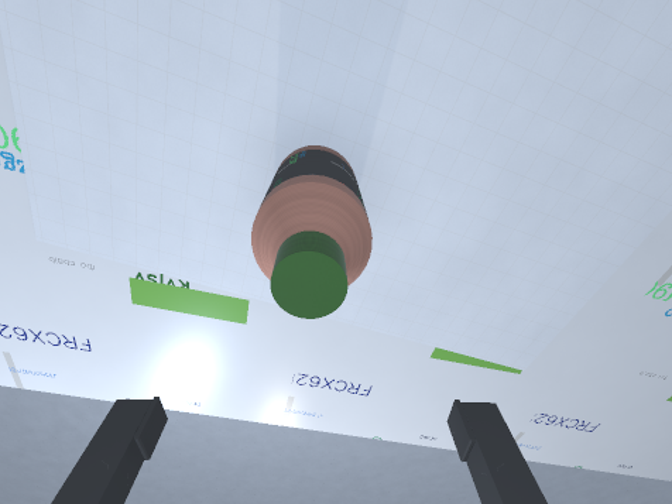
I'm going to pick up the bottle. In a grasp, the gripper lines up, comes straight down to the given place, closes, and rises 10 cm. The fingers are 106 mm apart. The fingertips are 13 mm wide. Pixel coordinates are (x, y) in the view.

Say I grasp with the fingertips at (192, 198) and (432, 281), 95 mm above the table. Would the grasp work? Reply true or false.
true
